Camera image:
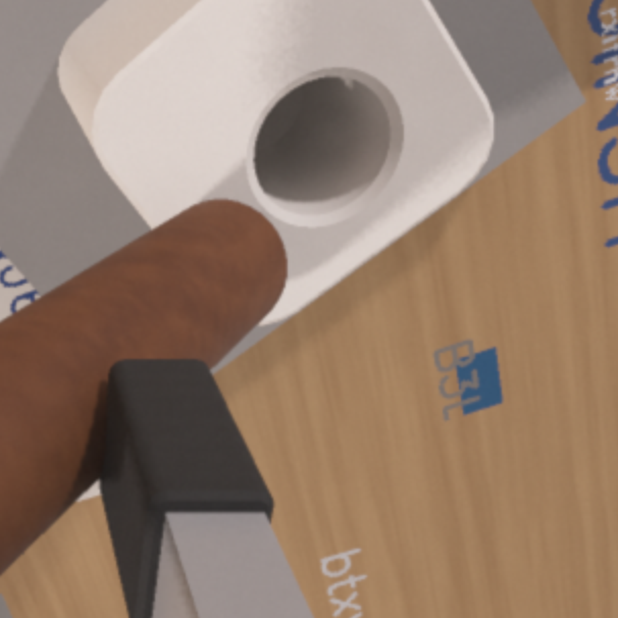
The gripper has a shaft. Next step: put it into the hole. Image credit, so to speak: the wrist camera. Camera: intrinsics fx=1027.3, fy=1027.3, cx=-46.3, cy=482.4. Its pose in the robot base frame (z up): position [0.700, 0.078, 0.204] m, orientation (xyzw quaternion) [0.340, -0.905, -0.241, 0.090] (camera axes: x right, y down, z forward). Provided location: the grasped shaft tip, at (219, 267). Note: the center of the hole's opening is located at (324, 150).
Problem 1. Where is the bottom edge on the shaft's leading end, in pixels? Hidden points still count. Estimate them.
(211, 330)
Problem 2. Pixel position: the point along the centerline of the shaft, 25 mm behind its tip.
(143, 326)
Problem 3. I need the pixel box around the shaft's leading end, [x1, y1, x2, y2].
[156, 199, 287, 331]
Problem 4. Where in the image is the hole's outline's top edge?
(337, 77)
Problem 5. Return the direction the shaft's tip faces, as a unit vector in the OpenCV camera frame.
[0.53, -0.42, 0.74]
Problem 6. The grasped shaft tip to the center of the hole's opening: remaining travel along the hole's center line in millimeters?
7.6 mm
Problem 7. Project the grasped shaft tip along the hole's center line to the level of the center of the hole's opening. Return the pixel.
(207, 249)
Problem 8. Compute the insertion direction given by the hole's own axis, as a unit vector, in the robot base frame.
[0.00, 0.00, -1.00]
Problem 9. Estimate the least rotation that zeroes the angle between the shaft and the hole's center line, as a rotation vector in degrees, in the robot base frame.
[21, -24, 0]
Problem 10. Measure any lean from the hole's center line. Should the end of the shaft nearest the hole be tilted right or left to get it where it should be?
left
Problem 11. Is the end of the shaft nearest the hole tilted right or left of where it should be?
right
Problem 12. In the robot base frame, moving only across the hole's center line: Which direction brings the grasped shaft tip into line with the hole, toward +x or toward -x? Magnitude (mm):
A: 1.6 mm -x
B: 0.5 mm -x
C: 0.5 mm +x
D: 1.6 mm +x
A
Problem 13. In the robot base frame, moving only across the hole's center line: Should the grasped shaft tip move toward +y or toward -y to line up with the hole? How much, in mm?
18.6 mm -y
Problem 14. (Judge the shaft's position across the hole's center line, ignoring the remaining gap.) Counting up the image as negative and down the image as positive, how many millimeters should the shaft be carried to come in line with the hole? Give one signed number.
-13.0 mm
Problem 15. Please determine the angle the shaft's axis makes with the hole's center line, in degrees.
32
